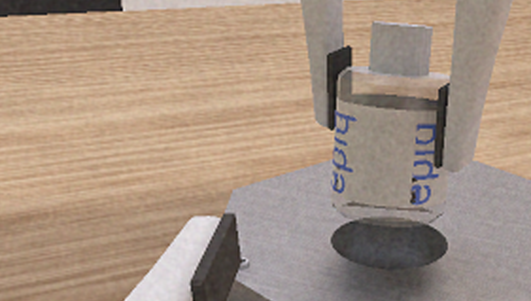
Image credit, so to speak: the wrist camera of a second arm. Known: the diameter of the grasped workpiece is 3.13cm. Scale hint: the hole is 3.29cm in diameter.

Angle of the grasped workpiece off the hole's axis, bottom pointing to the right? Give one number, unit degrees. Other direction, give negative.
-1
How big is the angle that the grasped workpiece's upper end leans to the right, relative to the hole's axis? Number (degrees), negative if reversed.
1
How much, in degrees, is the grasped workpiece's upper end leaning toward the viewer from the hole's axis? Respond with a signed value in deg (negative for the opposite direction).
-10
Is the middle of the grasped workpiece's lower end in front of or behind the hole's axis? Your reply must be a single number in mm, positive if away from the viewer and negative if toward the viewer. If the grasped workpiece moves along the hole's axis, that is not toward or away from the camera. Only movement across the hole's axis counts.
-1
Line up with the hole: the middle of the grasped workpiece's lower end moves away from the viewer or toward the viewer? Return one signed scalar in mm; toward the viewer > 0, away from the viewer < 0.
-1
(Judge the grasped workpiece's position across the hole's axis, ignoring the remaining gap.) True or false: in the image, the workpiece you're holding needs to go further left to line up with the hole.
False
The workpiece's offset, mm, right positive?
-1 mm
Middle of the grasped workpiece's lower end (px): (387, 212)
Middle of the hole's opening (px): (389, 241)
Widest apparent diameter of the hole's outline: 117 px
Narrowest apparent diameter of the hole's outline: 52 px
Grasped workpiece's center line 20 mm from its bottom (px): (393, 140)
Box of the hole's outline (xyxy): [331, 216, 447, 269]
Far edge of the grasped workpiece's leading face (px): (388, 201)
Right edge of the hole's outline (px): (447, 244)
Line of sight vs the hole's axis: 63°
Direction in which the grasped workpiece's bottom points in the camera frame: [-0.08, 0.95, 0.30]
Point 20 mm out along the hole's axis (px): (393, 174)
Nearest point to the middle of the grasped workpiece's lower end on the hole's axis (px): (391, 212)
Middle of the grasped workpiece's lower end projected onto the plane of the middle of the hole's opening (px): (385, 242)
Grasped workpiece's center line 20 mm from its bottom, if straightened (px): (391, 143)
